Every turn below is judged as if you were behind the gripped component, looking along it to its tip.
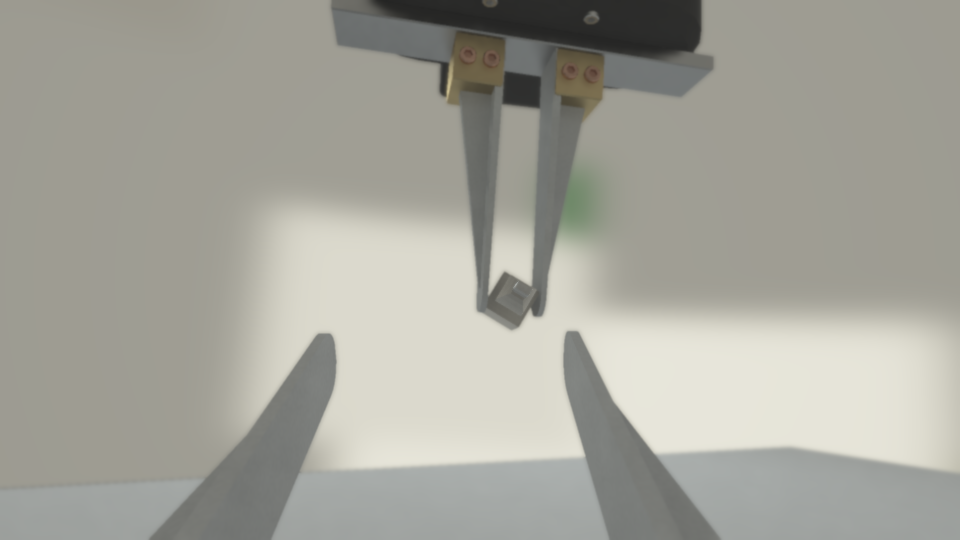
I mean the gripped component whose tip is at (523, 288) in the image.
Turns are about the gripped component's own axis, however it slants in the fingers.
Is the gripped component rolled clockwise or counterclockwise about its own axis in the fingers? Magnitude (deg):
Counterclockwise, 27°
